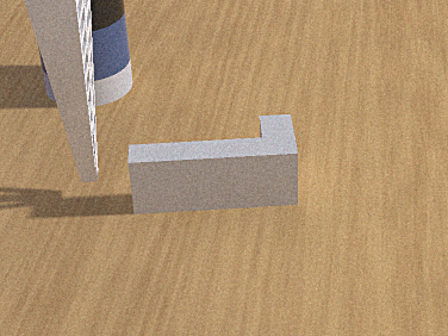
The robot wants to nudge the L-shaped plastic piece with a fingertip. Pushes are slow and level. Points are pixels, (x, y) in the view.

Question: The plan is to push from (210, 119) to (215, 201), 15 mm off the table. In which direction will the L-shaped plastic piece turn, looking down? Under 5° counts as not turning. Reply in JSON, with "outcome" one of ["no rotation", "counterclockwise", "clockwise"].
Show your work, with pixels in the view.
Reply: In the view, it goes mostly down.
The center of mass is at (227, 170).
The push's line passes left of the center of mass.
Pushing down, left of the center of mass, turns it counterclockwise.
Answer: {"outcome": "counterclockwise"}
